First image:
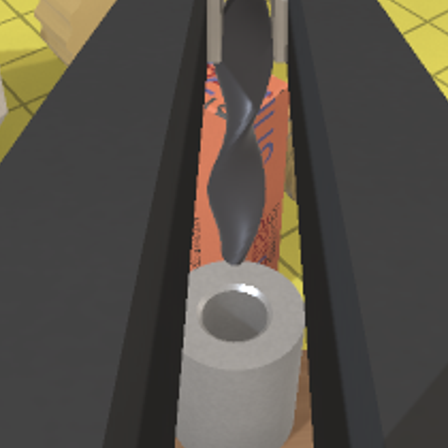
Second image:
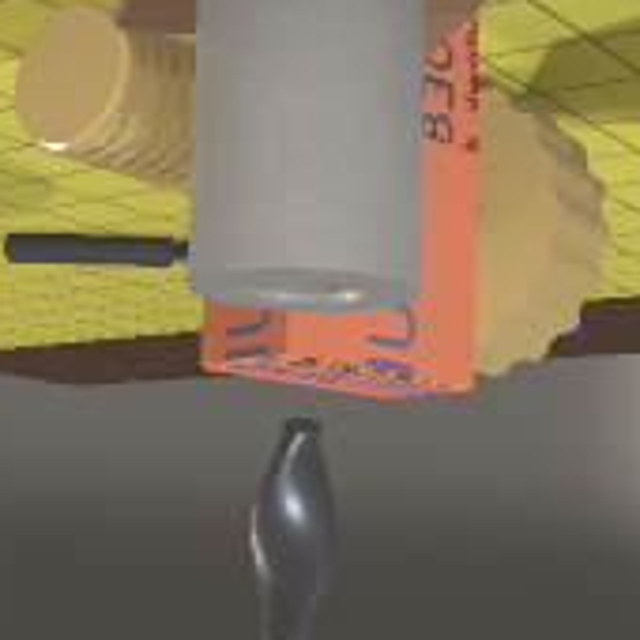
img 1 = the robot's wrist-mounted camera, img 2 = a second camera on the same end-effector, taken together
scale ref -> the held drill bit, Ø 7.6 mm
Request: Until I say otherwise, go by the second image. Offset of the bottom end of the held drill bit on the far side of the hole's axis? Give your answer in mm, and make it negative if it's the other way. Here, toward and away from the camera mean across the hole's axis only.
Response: 2
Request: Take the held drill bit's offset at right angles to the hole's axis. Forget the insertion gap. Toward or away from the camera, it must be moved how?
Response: Toward the camera
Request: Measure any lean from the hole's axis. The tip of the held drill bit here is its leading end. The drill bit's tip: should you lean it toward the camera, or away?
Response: away
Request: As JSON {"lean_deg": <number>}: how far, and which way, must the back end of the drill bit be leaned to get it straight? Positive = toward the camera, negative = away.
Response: {"lean_deg": 17}
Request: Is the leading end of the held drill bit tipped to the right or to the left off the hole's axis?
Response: right
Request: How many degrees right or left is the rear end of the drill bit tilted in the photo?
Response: 2° left.
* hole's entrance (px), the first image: (234, 312)
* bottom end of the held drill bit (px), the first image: (233, 250)
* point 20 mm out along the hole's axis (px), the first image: (237, 213)
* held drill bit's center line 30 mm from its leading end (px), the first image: (243, 34)
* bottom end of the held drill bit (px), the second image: (301, 425)
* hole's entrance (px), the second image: (303, 291)
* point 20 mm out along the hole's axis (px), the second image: (293, 530)
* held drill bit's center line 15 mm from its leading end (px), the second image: (287, 596)
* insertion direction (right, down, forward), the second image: [0.05, -1.00, 0.04]
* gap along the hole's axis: 11 mm
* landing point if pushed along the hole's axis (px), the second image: (306, 295)
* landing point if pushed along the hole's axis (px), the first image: (232, 302)
